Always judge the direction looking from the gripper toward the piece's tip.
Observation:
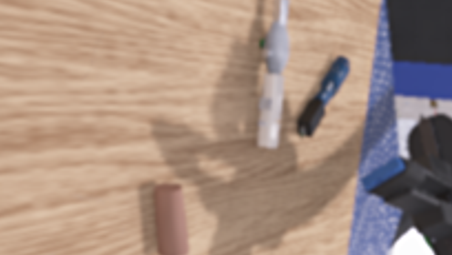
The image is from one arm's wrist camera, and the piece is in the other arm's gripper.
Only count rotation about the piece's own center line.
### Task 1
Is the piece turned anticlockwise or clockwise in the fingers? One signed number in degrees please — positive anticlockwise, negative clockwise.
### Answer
-8
